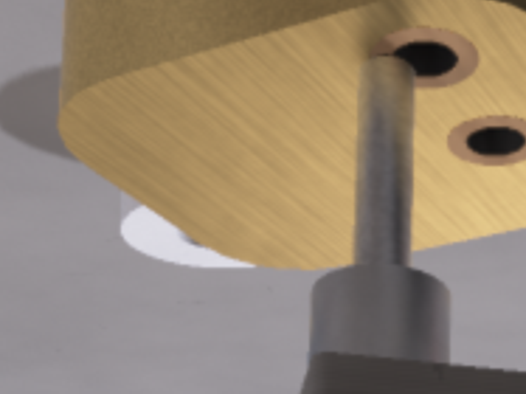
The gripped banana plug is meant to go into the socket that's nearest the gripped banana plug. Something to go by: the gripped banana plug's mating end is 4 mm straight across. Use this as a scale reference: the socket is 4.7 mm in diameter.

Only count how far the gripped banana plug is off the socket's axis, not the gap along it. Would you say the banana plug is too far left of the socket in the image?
Yes

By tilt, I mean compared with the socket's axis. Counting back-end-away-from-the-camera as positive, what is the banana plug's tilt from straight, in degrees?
-3 degrees
